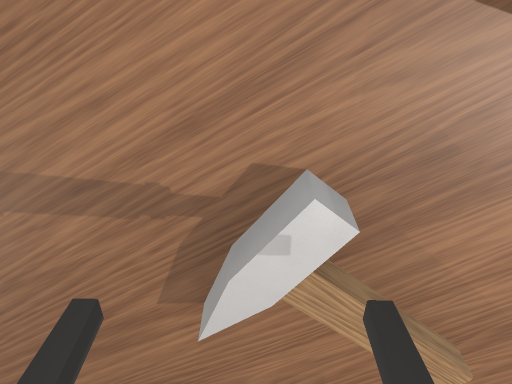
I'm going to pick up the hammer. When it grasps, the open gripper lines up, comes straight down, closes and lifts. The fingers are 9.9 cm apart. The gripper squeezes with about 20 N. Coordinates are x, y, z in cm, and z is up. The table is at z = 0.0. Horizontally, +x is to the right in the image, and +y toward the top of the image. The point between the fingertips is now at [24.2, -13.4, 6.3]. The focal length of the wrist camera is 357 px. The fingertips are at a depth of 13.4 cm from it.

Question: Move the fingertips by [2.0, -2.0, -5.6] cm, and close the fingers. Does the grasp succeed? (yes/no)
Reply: yes

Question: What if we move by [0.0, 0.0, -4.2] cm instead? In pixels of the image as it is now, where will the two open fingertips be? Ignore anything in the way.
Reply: [134, 239] and [341, 240]

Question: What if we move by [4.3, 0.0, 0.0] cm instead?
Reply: [215, 309] and [479, 310]

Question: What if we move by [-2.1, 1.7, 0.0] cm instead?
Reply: [30, 275] and [312, 277]

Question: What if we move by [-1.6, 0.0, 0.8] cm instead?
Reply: [49, 326] and [326, 327]

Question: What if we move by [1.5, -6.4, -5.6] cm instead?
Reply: [183, 309] and [348, 310]

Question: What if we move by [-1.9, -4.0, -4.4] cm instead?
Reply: [113, 296] and [297, 297]
